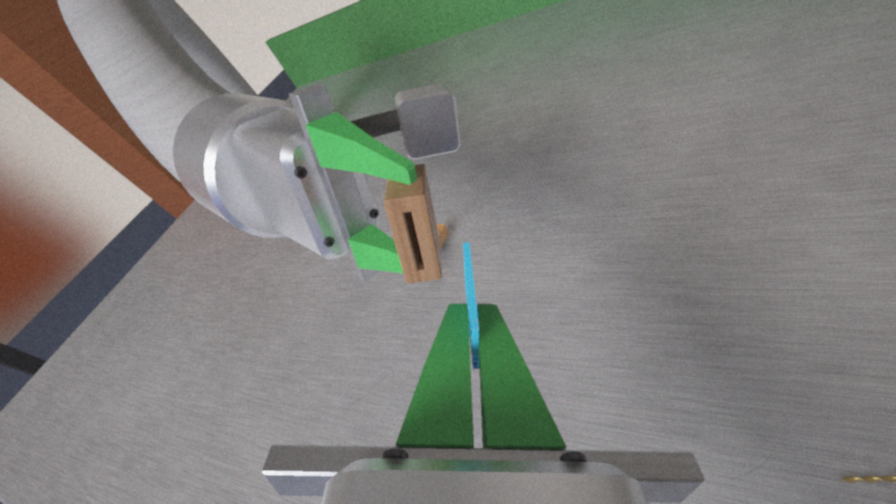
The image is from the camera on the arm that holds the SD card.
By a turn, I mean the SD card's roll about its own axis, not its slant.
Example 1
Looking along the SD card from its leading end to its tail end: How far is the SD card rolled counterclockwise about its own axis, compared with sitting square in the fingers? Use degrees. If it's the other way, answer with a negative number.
-4
